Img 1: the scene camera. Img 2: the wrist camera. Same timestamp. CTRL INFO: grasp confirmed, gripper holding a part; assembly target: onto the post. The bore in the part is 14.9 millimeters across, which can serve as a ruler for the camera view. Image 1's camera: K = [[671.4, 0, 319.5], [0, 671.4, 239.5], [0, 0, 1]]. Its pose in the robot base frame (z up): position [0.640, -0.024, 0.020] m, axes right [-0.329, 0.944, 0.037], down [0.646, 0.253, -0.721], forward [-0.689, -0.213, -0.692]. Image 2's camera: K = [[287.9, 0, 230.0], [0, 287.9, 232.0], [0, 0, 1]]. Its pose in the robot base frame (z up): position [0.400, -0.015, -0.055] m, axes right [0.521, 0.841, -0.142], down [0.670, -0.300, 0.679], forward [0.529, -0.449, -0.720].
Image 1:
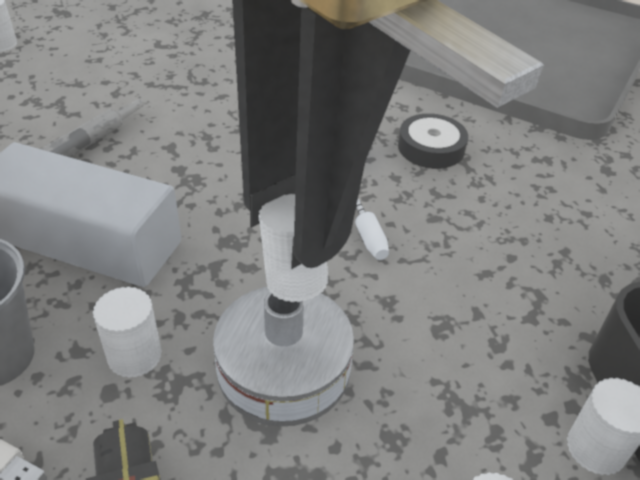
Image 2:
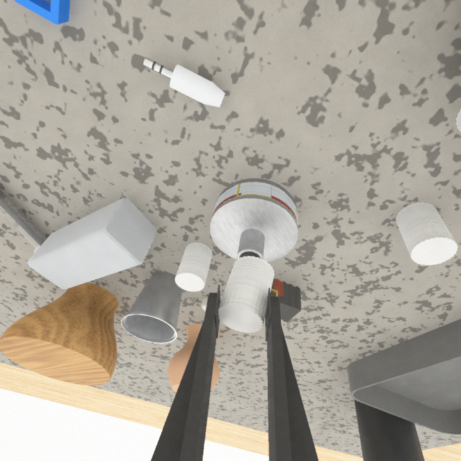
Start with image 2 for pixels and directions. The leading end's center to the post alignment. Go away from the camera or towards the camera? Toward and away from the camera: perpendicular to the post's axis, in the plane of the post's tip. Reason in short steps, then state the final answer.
Image 2: leading end at (253, 270), post at (249, 258)
Image 1: leading end at (297, 280), post at (283, 301)
Let g be the gap along the axis, d the offset away from image 2's camera, and s the offset to the right in image 2
s ≈ 2.7 mm
In image 2 it looks 5.6 mm out along the axis: 0.75 g + 0.66 d - 0.01 s = 5.6
In image 1 it looks 7.0 mm out along the axis: 0.65 g - 0.44 d - 0.62 s = 7.0
Solving: g = 10.8 mm, d = -3.8 mm
Answer: away

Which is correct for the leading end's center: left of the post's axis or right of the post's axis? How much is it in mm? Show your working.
Leading end at (253, 270), post at (249, 258)
Gap along the axis ≈ 10.8 mm
Pushed straight on, it lands at (255, 254)
Its miss has a component of 5.1 px right
Scale that way ≈ 1.89 px/mm
Offset = 5.1 / 1.89 = 2.7 mm
Answer: right, 2.7 mm

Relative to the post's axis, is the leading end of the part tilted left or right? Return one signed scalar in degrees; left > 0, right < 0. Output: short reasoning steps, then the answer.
Leading end at (253, 270)
20 mm back along its center line: (244, 303)
If it were straight, that would be at (250, 305)
The difference has a component of 6.0 px left
At about 2.23 px/mm, that's 6.0 / 2.23 = 2.7 mm
Its rear end leans asin(2.7 / 20) = 8° that way, so its leading end points right
Answer: -8
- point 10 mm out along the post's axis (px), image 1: (283, 282)
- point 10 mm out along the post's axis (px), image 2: (248, 273)
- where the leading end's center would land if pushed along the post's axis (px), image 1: (296, 301)
